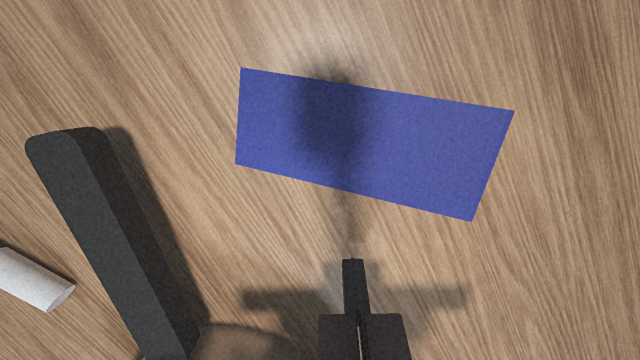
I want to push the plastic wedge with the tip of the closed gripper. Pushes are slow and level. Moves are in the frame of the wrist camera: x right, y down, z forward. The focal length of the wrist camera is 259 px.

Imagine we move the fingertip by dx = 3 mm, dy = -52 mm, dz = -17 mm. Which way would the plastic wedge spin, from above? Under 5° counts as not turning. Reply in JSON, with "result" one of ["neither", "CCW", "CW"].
{"result": "CW"}

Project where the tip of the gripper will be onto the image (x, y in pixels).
[364, 161]

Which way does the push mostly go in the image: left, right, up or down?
up

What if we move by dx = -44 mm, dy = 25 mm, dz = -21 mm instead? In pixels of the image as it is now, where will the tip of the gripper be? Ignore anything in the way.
[256, 341]
